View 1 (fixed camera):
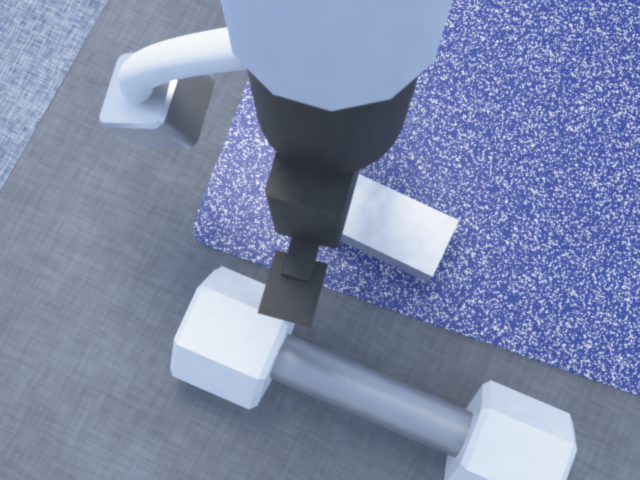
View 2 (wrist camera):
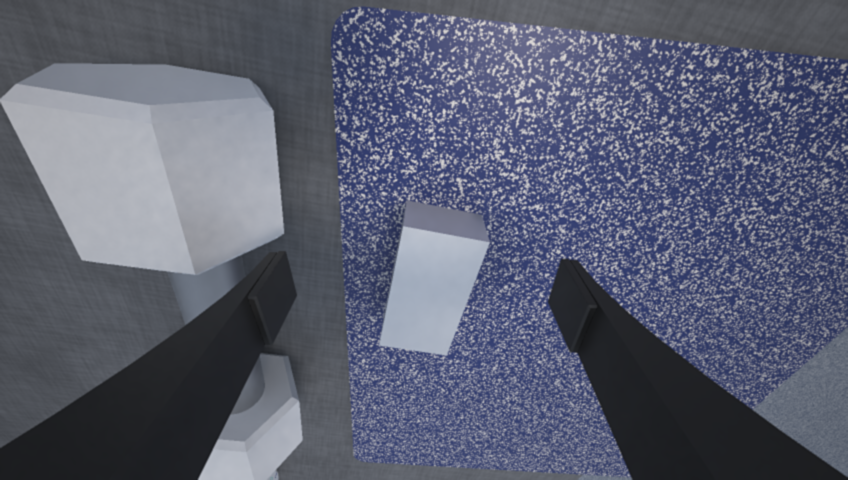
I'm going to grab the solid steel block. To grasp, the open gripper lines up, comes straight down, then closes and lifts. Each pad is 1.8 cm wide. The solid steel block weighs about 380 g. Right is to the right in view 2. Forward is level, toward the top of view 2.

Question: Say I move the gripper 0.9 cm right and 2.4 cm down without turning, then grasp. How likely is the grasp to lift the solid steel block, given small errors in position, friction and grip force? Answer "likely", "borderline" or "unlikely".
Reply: borderline
